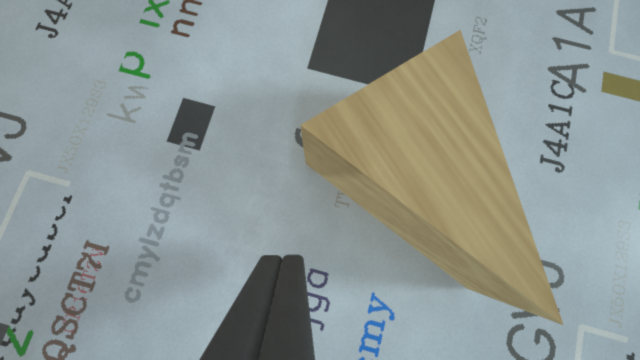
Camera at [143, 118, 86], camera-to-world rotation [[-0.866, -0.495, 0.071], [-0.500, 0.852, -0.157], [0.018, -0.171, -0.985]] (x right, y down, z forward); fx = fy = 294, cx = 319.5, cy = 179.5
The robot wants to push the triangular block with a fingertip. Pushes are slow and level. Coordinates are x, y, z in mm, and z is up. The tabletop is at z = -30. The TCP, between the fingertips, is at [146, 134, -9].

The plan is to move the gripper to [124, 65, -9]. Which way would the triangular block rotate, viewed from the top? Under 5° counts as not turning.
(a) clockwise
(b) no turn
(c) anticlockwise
a
